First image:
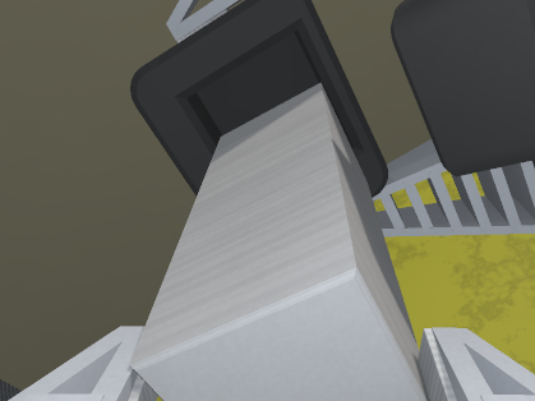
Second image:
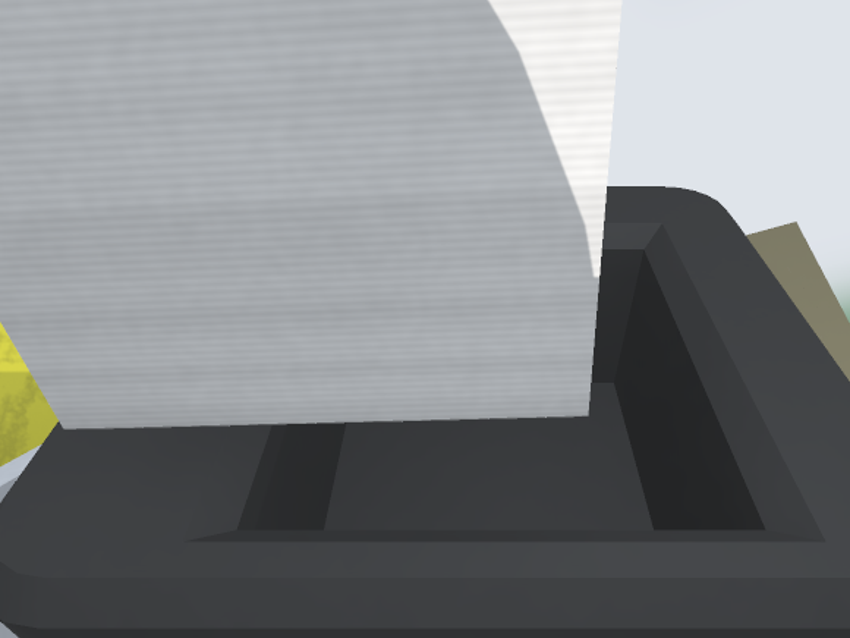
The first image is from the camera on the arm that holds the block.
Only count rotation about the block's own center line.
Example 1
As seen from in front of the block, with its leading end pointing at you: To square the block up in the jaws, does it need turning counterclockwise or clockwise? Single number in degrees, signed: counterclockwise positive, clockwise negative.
28
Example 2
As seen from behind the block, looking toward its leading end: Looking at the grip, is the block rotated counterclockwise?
yes
